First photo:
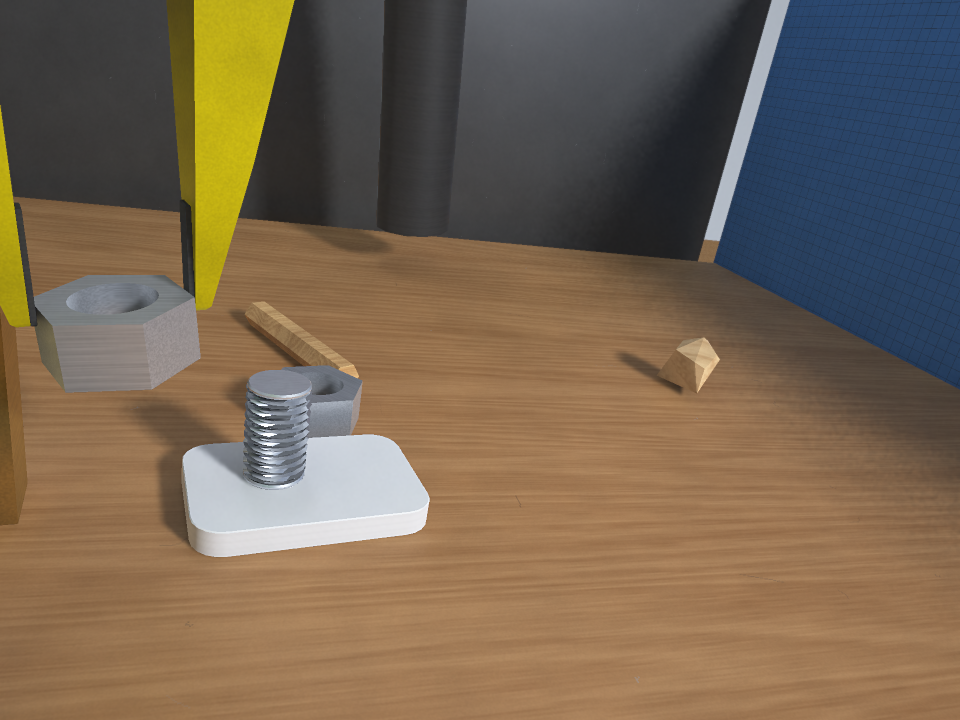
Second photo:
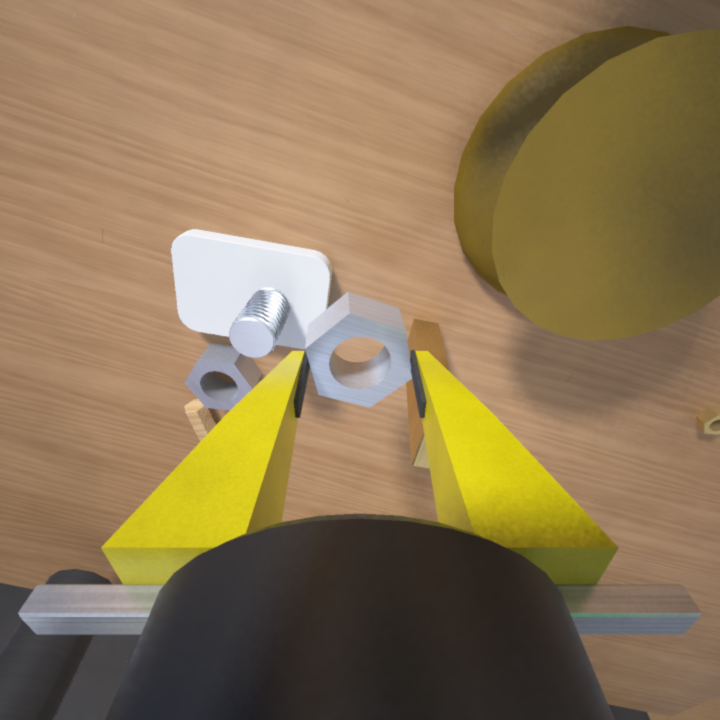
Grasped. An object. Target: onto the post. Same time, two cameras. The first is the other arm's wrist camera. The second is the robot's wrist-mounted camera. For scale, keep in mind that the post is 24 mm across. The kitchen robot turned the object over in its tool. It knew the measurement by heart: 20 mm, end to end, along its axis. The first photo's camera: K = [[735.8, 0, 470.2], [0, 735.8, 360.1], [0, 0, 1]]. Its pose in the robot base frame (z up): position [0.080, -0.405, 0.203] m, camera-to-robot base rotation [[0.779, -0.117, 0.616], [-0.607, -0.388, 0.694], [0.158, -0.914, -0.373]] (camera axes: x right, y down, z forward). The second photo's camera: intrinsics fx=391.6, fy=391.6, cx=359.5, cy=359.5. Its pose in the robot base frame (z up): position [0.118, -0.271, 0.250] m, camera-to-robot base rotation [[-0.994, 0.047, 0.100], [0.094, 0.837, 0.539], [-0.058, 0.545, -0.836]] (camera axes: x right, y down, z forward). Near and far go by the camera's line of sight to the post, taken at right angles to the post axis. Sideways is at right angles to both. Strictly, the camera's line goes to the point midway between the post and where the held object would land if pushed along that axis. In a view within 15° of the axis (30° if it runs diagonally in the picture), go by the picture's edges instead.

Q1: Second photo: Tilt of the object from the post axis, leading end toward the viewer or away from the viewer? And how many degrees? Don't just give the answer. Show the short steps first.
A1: Leading end at [357, 338]
20 mm back along its center line: [360, 363]
If it were straight, that would be at [354, 364]
The difference has a component of 2.4 px toward the viewer
At about 2.17 px/mm, that's 2.4 / 2.17 = 1.1 mm
Its back end leans asin(1.1 / 20) = 3° that way, so its leading end points away from the viewer
Answer: away, 3°
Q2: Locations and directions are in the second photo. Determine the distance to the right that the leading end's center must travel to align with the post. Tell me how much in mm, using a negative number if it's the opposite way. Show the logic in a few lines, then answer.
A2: Leading end at [357, 338], post at [251, 339]
Gap along the axis ≈ 18.9 mm
Pushed straight on, it lands at [360, 318]
Its miss has a component of 94.9 px to the right
Scale that way ≈ 2.08 px/mm
Offset = 94.9 / 2.08 = 45.6 mm
Answer: -45.6
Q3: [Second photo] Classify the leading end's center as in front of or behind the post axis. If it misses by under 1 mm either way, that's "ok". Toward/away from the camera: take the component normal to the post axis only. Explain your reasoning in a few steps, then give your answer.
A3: The second photo: leading end at [357, 338], post at [251, 339]
The first photo: leading end at [123, 361], post at [280, 382]
Let g be the gap along the axis, d the offset away from the second photo's camera, and s the offset to the right in the second photo
s ≈ 45.5 mm
In the second photo it looks -22.3 mm out along the axis: 0.58 g + 0.8 d - 0.16 s = -22.3
In the first photo it looks 3.7 mm out along the axis: 0.9 g + 0.43 d + 0.01 s = 3.7
Solving: g = 19.2 mm, d = -32.7 mm
Answer: in front
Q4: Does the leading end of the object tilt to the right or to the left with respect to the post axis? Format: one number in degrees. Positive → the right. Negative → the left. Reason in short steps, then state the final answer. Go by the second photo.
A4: Leading end at [357, 338]
20 mm back along its center line: [360, 363]
If it were straight, that would be at [354, 364]
The difference has a component of 4.9 px to the right
At about 2.53 px/mm, that's 4.9 / 2.53 = 1.9 mm
Its back end leans asin(1.9 / 20) = 5° that way, so its leading end points to the left
Answer: -5
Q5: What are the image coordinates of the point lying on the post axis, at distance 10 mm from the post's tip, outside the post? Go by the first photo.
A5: [281, 357]
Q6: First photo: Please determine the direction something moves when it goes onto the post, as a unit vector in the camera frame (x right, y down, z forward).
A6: [-0.16, 0.91, 0.37]
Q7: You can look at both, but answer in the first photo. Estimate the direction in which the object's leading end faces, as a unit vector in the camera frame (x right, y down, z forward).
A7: [-0.07, 0.89, 0.44]
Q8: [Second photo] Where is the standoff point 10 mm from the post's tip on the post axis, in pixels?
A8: [245, 349]
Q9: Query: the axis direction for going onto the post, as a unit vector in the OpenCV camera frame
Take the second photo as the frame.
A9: [0.06, -0.55, 0.84]
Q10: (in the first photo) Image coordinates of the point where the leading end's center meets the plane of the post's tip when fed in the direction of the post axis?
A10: [124, 416]
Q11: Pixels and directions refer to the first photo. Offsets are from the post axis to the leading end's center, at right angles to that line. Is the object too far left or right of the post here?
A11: left
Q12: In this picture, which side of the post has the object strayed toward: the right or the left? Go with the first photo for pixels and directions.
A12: It has strayed toward the left.
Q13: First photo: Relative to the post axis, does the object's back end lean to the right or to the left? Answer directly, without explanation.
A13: left
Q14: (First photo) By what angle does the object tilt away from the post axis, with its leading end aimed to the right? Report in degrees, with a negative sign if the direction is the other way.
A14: 6
